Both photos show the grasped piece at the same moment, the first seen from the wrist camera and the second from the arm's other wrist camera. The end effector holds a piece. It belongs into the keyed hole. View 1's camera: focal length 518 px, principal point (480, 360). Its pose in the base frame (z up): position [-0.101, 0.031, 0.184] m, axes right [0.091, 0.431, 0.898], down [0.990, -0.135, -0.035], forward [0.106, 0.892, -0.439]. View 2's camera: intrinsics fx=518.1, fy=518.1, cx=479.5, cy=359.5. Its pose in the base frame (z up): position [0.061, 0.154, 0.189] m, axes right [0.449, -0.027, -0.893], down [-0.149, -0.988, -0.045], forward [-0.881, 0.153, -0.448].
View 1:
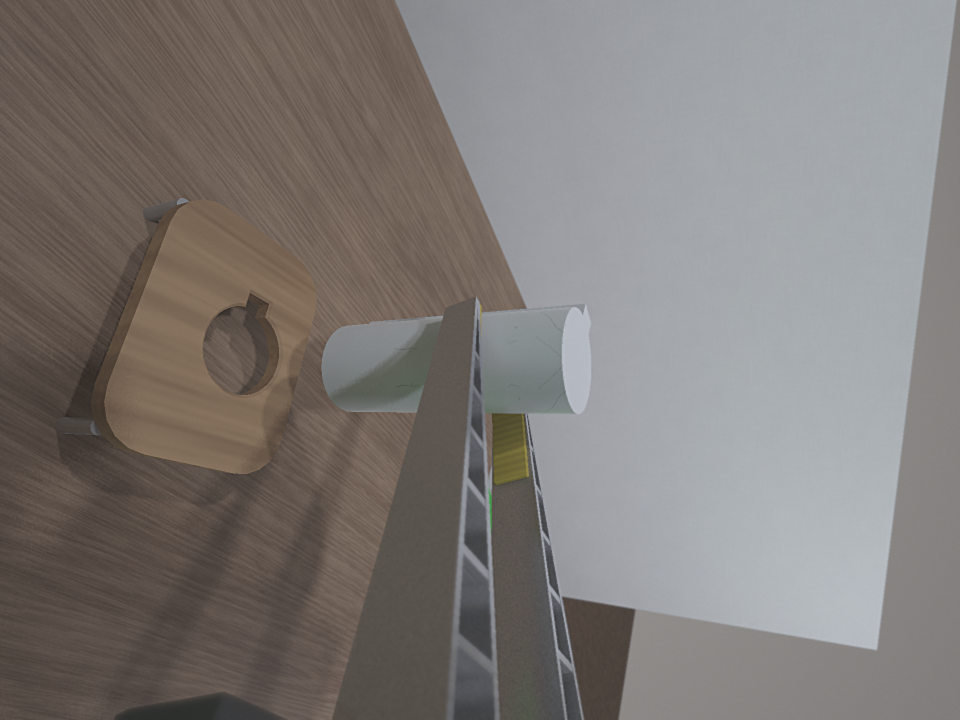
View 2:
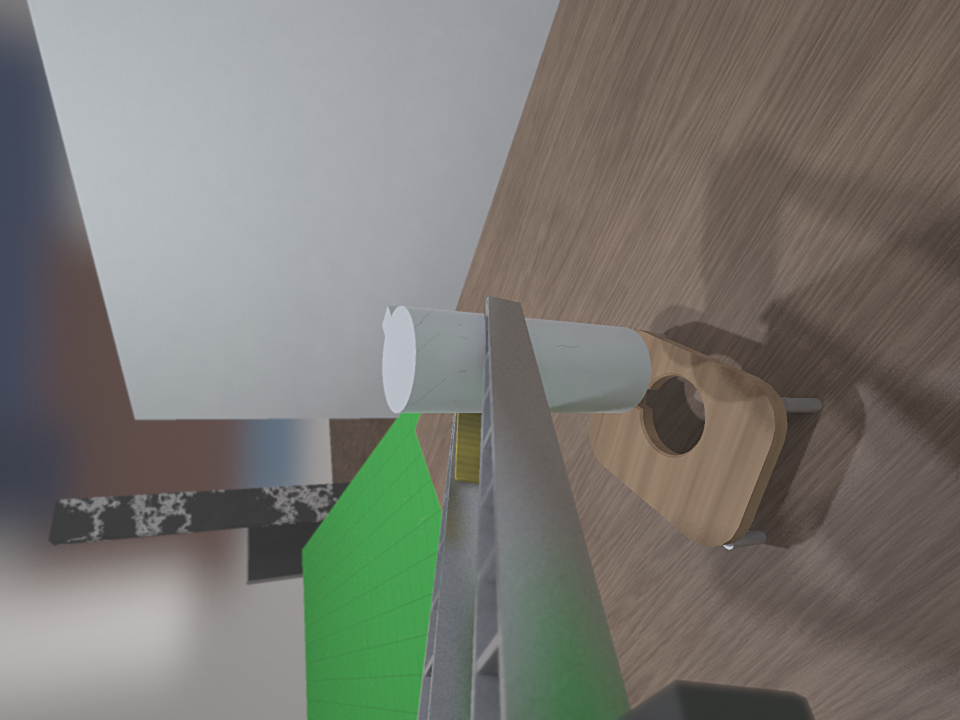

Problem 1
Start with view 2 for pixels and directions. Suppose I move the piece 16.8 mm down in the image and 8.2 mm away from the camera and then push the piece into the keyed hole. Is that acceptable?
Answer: Not yet. Twist the piece 23° counterclockwise, as seen from its rear end. Then make that move, and push it straight in.
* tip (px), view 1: (352, 368)
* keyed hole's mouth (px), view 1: (245, 350)
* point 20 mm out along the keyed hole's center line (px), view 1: (286, 348)
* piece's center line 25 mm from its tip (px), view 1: (410, 366)
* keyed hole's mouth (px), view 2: (670, 414)
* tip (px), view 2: (619, 369)
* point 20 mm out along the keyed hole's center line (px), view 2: (632, 414)
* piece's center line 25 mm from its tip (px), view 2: (562, 367)
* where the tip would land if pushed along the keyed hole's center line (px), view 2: (686, 373)
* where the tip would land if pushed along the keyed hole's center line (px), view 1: (283, 371)
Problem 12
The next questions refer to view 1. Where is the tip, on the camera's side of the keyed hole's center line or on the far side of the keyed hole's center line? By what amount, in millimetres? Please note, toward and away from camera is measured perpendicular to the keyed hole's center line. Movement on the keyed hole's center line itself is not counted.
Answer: 16.7 mm to the far side
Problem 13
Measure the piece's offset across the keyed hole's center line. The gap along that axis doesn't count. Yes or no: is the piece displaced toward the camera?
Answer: No
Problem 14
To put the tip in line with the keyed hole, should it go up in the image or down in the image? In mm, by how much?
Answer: 8.4 mm up
